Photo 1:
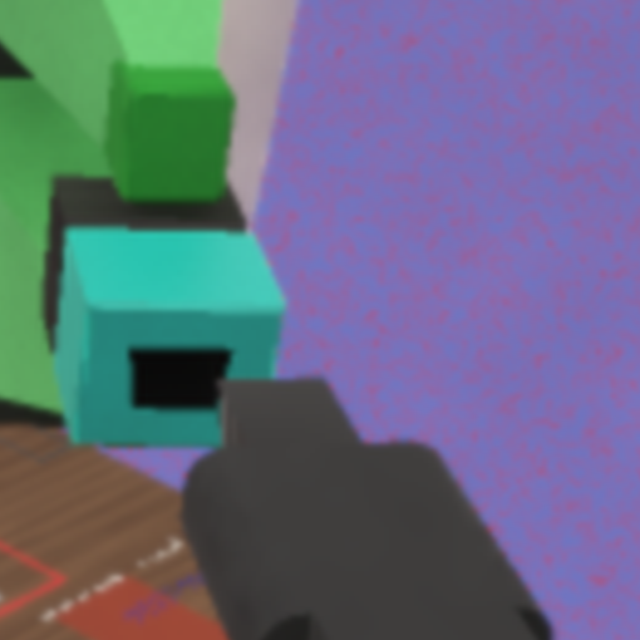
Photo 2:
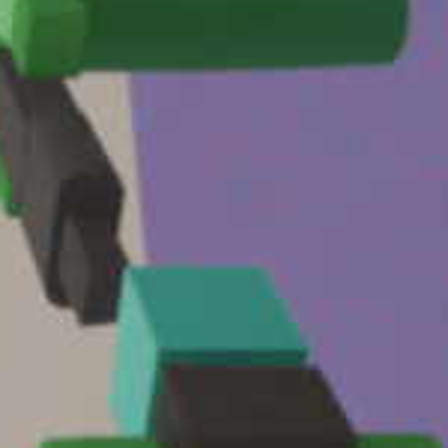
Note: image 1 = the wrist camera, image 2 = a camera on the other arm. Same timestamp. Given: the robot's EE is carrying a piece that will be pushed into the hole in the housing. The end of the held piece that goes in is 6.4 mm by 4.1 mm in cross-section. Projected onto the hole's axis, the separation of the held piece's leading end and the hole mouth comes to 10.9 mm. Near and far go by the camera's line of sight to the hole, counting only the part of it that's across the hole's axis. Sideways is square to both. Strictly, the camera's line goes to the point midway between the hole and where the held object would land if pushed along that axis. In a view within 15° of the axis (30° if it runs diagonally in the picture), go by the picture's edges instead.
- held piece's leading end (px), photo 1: [266, 408]
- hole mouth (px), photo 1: [177, 379]
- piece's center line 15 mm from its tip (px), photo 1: [330, 531]
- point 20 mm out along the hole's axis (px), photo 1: [230, 536]
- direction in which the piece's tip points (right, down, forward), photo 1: [-0.06, -0.53, 0.85]
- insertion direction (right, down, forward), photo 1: [-0.02, -0.55, 0.84]
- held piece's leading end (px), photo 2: [107, 297]
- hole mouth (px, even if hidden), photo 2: [181, 333]
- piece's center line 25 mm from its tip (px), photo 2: [59, 184]
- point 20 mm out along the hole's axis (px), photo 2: [132, 217]
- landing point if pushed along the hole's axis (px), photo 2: [131, 367]
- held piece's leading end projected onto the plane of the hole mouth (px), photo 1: [234, 330]
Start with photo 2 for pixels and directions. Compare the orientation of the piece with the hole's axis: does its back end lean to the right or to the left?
left
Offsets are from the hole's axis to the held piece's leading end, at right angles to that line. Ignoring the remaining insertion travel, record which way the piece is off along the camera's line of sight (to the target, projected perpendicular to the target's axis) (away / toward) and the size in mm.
Away, 2 mm
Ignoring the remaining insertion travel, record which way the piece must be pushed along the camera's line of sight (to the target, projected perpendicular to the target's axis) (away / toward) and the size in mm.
Toward, 2 mm
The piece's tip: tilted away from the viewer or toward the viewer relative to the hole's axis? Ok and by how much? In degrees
1.7° toward
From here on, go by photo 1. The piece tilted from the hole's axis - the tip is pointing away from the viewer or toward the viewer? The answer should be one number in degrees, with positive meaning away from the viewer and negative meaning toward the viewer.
0.2
